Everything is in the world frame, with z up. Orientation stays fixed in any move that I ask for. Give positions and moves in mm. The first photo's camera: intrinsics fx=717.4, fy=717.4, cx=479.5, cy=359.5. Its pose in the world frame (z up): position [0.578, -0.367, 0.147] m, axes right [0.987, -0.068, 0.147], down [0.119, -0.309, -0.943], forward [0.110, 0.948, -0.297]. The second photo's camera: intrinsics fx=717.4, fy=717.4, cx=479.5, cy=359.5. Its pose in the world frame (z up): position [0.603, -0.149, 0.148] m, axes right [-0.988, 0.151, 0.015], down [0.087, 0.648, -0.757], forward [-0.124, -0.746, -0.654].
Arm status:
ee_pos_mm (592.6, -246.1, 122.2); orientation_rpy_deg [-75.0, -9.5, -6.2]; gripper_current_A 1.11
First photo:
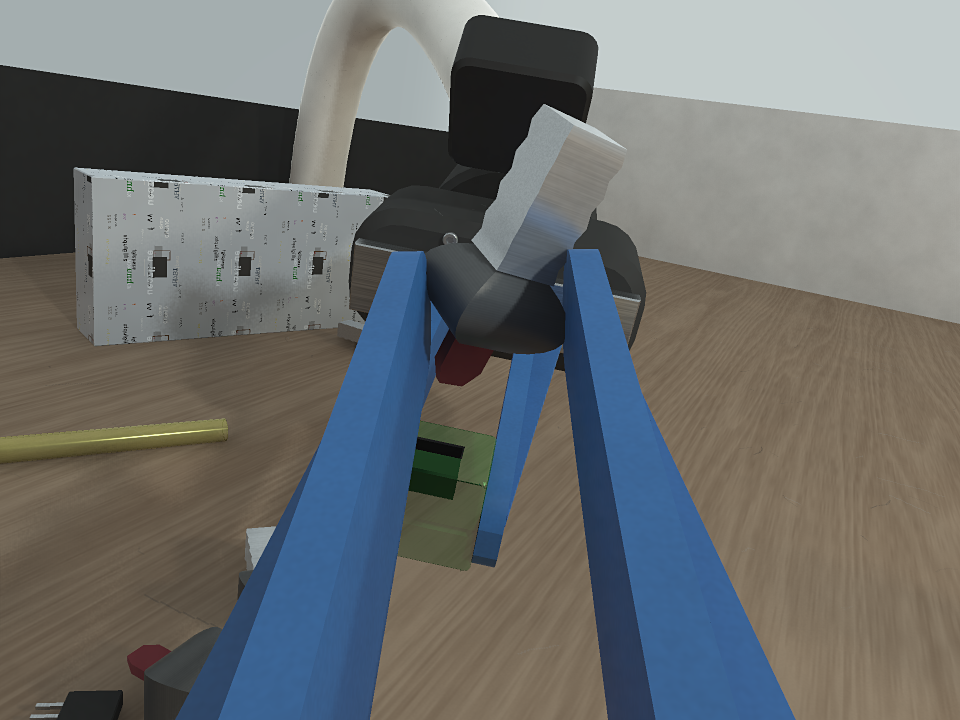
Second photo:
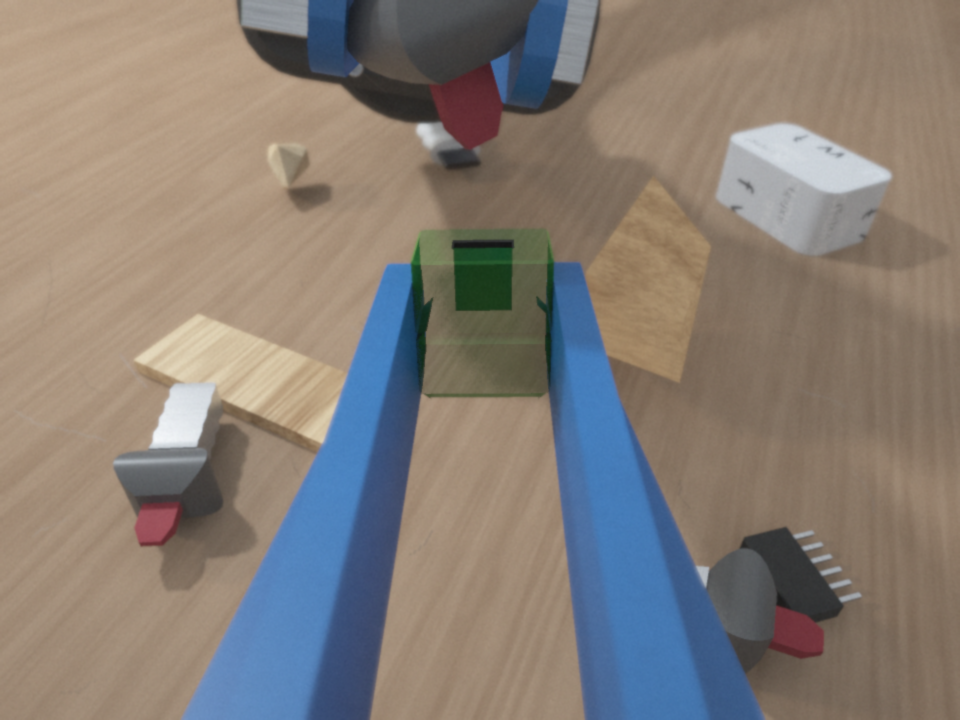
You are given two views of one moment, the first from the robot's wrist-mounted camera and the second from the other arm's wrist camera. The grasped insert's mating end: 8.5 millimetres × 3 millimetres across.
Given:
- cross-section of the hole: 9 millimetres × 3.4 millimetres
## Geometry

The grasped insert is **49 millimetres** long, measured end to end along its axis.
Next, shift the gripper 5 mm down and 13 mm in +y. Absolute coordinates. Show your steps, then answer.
Now at (592.6, -246.1, 122.2)
Move by (0.0, 13.0, -5.0)
x: 592.6 + 0.0 = 592.6
y: -246.1 + 13.0 = -233.1
z: 122.2 - 5.0 = 117.2
So: (592.6, -233.1, 117.2)
